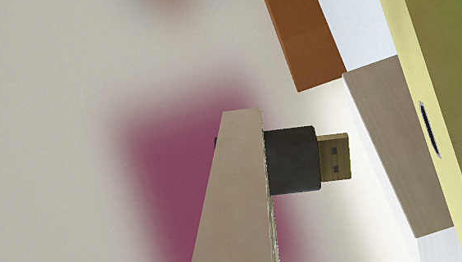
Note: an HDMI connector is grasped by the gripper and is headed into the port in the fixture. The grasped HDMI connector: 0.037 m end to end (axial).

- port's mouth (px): x=429, y=129
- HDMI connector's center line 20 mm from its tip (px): x=279, y=162
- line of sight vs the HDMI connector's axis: 84.0°
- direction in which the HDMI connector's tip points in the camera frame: [0.99, -0.12, -0.06]
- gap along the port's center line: 23.0 mm
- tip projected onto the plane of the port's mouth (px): x=426, y=127
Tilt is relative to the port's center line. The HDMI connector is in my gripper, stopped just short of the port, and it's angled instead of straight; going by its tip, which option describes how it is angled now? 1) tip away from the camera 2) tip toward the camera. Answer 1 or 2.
1
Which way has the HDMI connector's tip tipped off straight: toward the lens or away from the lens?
Away from the lens, by 2.7°.
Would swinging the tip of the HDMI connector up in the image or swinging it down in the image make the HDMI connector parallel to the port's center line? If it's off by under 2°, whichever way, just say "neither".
up
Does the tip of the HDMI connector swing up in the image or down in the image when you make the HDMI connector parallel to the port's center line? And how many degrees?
up, 11.9°
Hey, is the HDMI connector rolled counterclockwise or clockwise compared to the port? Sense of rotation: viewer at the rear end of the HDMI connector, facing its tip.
clockwise
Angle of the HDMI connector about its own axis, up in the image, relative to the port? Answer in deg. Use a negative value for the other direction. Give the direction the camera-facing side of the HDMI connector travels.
-19.1
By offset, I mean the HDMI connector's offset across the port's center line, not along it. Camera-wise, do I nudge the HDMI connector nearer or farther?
nearer
